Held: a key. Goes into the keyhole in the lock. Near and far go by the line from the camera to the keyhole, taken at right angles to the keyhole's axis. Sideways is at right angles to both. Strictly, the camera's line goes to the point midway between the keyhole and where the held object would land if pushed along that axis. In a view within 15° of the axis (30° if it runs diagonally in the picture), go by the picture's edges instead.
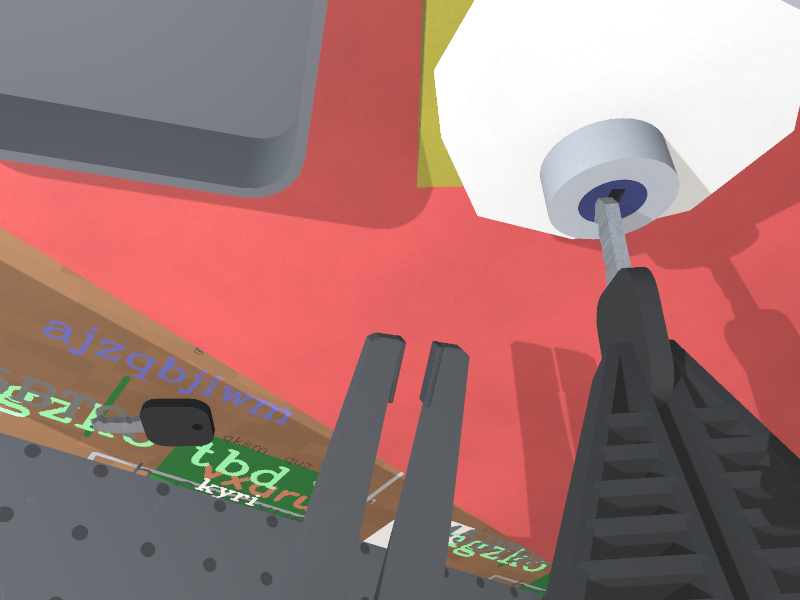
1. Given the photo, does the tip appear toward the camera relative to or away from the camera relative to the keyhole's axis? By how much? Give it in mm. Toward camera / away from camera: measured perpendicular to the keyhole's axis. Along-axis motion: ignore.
toward, 4.9 mm
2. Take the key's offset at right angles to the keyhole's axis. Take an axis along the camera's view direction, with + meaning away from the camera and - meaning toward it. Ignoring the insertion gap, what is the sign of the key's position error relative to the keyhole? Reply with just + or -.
-
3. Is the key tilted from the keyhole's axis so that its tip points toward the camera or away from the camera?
toward
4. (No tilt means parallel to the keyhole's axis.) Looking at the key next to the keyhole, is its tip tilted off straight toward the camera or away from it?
Its tip is tilted off toward the camera.
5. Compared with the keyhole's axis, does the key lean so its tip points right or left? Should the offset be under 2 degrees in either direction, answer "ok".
right
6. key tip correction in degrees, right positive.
-3.8
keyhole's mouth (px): x=612, y=202
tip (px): x=603, y=200
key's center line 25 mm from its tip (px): x=625, y=316
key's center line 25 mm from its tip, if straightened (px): x=632, y=308
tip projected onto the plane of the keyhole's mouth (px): x=600, y=191
